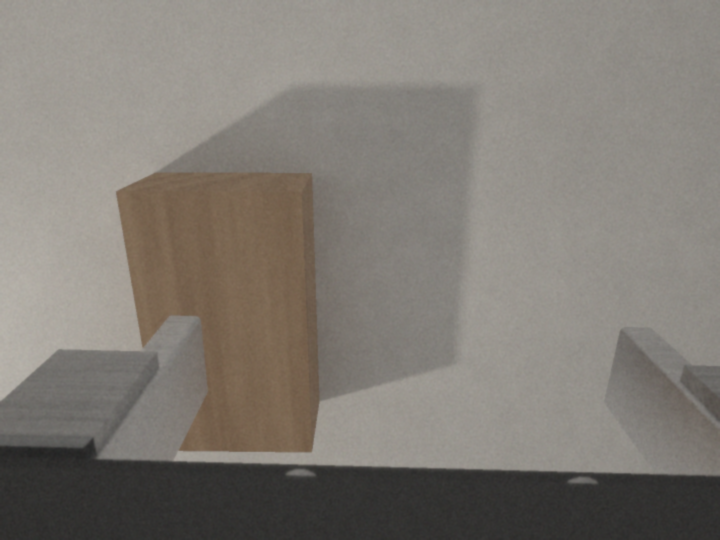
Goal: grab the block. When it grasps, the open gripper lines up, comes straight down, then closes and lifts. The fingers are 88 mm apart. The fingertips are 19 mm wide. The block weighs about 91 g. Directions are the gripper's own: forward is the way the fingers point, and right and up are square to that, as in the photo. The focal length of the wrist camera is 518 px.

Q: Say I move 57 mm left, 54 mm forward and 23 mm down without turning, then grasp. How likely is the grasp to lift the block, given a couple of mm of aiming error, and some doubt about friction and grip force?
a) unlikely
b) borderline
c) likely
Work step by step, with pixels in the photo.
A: Open fingertips: (86, 328) and (352, 334)
Their height above the table: 26 mm
Way in: clear.
The fingers overlap it by 4 mm from their tips.
Width at the pads: 54 mm
Once gripped, the pads press on it head-on.
Weight: about 91 g
Center of mass: (234, 314), 1 mm horizontally from the middle of where it's gripped
The pads can hold that.
Answer: c

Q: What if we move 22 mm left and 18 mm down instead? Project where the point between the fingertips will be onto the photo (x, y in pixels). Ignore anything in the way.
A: (307, 425)

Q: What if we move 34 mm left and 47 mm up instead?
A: (236, 135)
